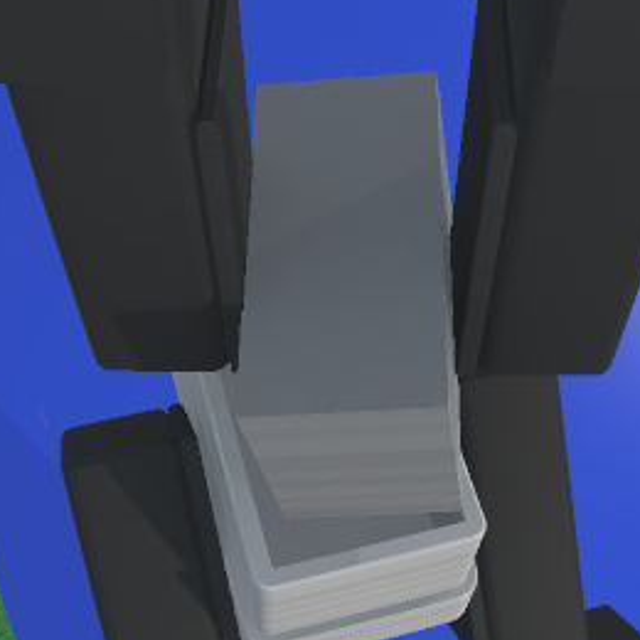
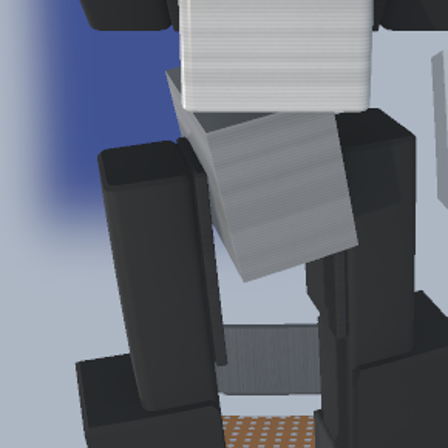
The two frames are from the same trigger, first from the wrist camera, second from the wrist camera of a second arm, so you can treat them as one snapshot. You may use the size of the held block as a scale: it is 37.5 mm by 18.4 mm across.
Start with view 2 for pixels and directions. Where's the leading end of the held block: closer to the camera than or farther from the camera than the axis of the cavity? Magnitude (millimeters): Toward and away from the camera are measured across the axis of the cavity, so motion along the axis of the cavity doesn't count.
farther, 0.6 mm

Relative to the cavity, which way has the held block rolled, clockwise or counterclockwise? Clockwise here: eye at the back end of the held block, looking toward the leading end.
clockwise

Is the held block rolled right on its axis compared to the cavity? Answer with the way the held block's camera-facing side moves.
yes

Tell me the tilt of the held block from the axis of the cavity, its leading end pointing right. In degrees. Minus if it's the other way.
-11
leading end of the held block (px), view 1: (373, 354)
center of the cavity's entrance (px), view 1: (319, 381)
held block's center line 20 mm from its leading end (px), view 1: (349, 256)
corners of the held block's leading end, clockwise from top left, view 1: (295, 219), (451, 209), (462, 511), (285, 518)
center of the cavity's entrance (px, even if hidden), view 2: (276, 67)
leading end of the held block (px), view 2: (237, 82)
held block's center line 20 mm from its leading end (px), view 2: (262, 192)
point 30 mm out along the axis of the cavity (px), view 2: (276, 235)
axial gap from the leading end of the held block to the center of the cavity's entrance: 2.5 mm
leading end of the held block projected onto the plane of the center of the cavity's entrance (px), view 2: (237, 67)
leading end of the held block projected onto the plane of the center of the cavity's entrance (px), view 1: (371, 366)
